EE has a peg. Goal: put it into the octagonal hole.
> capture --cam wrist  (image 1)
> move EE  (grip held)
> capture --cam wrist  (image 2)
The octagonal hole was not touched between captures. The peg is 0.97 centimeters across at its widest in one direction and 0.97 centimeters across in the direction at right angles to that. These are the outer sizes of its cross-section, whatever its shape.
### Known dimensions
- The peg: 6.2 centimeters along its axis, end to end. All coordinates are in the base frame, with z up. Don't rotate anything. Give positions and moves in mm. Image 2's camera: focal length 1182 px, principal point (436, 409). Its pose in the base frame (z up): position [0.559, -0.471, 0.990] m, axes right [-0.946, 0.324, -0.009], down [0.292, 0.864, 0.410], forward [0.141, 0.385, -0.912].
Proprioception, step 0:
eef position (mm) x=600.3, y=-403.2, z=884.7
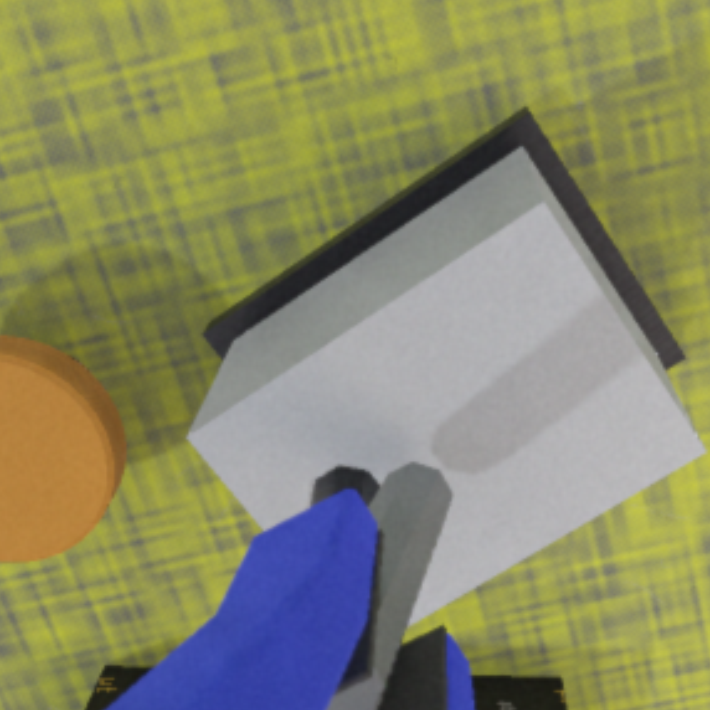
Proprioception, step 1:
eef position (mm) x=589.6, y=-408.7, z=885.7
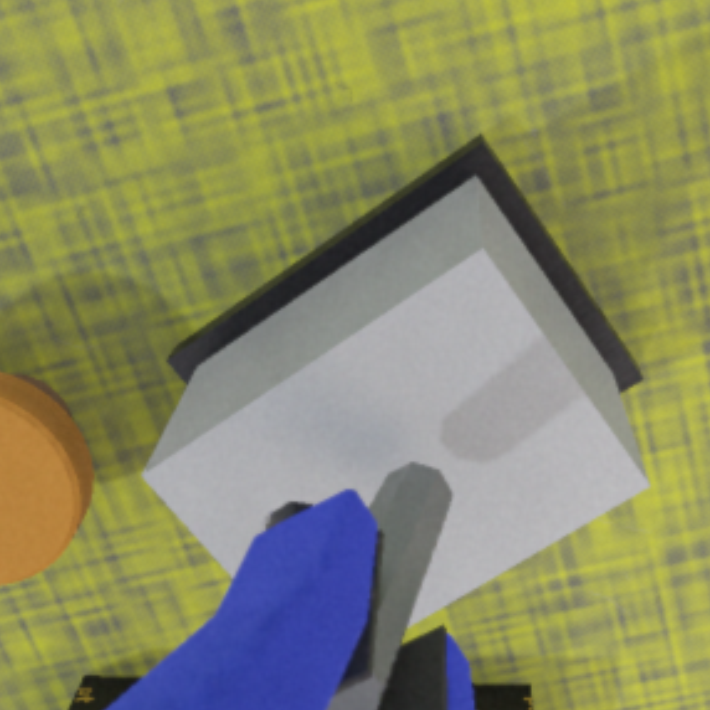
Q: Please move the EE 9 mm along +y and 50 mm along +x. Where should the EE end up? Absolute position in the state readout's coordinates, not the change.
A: x=639.6, y=-399.7, z=885.7
